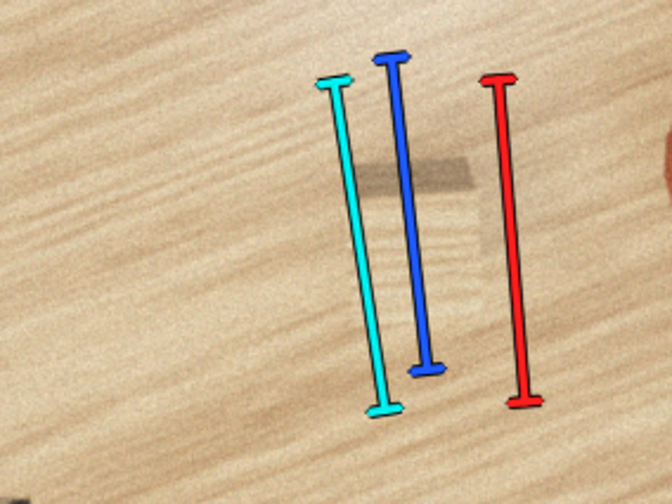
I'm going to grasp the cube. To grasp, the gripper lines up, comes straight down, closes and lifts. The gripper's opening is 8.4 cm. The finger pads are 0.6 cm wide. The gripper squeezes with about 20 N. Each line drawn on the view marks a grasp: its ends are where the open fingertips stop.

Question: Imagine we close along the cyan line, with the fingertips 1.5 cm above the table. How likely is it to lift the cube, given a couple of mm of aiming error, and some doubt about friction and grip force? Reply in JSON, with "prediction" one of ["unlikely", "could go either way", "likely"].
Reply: {"prediction": "likely"}
